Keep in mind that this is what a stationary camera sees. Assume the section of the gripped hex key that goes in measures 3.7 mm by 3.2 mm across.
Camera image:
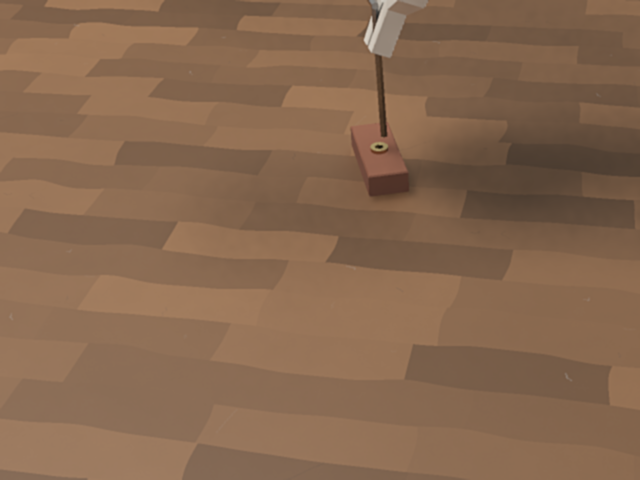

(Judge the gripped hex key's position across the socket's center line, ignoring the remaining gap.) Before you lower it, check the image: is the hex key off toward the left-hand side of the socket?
No

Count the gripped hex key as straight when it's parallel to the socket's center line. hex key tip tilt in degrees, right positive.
2

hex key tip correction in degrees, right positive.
-2

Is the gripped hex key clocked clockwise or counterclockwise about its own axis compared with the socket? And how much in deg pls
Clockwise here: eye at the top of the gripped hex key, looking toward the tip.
Can't tell exactly from this view: somewhere between 31° clockwise and 31° counterclockwise. A closer look or another angle would help.

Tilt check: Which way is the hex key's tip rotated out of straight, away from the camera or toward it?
The tip is rotated 8° toward the camera.

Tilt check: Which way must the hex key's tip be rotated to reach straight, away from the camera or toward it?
The tip must be rotated 8° away from the camera.

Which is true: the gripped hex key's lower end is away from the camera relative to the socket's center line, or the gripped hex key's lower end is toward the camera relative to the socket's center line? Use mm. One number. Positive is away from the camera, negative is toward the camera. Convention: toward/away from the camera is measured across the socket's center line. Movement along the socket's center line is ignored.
2

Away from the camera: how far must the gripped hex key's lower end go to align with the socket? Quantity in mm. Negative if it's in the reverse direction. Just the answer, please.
-2
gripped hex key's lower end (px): (384, 136)
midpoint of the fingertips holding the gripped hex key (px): (377, 48)
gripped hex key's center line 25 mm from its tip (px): (380, 88)
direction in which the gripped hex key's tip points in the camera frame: [0.09, 0.89, 0.44]
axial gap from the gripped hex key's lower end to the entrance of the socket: 4 mm
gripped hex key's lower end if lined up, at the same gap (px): (378, 139)
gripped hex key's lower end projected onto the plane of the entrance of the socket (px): (384, 143)
